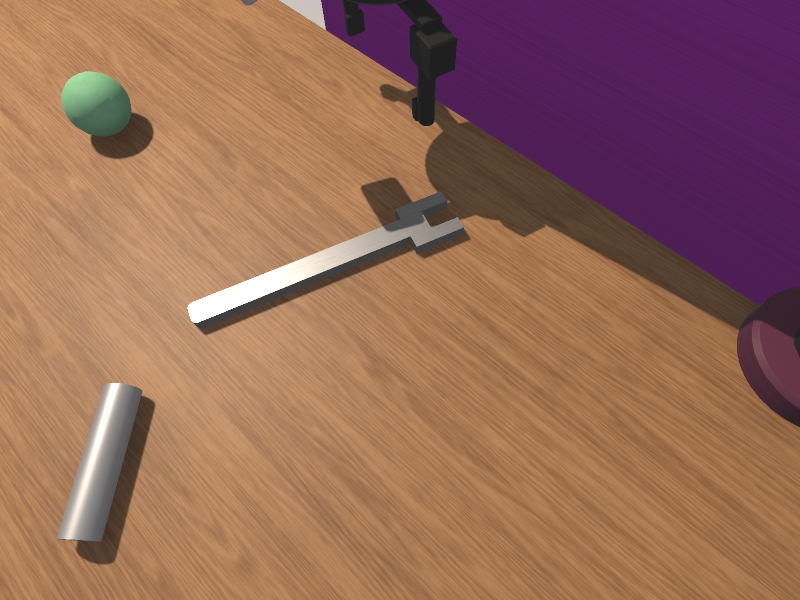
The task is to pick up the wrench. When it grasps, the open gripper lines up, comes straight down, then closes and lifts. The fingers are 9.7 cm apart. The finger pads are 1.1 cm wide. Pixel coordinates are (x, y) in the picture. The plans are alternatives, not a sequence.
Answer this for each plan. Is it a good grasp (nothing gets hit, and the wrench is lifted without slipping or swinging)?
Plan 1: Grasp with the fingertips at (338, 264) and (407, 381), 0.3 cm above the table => No
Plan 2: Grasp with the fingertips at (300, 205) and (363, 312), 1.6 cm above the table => No
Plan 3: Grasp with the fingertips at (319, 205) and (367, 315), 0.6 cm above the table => Yes
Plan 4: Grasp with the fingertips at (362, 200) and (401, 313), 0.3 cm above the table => Yes
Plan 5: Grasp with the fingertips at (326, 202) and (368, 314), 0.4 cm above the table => Yes
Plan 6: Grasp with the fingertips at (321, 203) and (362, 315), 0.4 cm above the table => Yes
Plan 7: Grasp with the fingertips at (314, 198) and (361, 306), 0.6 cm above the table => Yes
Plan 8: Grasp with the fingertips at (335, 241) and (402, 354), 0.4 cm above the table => Yes
